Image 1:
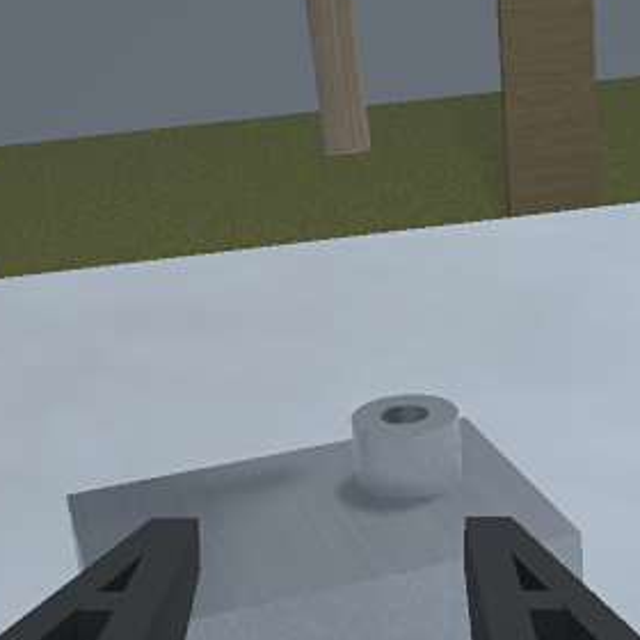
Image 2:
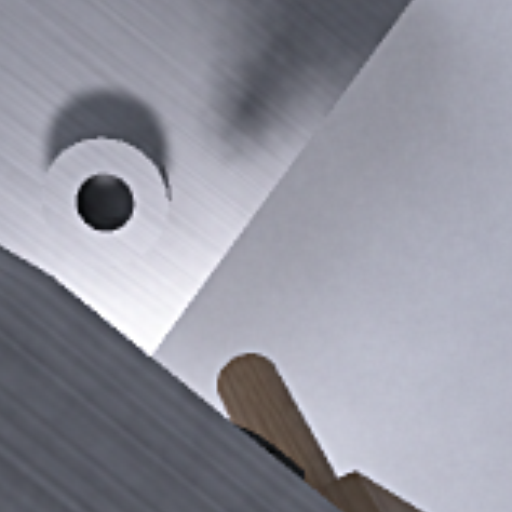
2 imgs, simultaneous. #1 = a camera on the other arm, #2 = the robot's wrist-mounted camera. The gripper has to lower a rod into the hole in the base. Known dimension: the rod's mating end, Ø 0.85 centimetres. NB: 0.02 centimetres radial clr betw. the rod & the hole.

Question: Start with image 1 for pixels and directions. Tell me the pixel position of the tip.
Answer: [348, 151]

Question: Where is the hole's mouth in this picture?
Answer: [404, 414]

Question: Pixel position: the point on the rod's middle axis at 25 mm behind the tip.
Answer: [330, 16]

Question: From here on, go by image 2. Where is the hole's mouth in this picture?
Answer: [105, 202]

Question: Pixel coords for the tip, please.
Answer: [247, 381]

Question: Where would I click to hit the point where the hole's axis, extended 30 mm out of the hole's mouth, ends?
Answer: [92, 238]

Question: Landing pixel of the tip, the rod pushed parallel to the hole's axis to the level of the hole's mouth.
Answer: [239, 308]

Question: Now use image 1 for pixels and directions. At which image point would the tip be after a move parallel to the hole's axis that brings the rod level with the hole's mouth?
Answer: [367, 367]

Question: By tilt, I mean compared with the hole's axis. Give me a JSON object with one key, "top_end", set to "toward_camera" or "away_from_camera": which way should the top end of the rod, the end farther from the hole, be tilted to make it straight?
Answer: {"top_end": "toward_camera"}

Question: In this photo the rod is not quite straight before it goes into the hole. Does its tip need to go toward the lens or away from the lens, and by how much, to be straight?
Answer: Away from the lens, 15°

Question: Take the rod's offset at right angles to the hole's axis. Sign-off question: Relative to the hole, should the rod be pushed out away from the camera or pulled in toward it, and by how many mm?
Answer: In toward the camera, 25.6 mm

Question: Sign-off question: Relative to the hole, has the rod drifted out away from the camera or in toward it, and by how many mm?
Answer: Out away from the camera, 25.6 mm

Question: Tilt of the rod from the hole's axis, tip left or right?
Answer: Right

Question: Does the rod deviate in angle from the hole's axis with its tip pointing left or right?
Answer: Right

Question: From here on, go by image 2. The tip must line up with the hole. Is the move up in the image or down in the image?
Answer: Up

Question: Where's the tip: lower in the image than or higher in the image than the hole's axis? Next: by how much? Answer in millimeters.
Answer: Lower, 16.9 mm
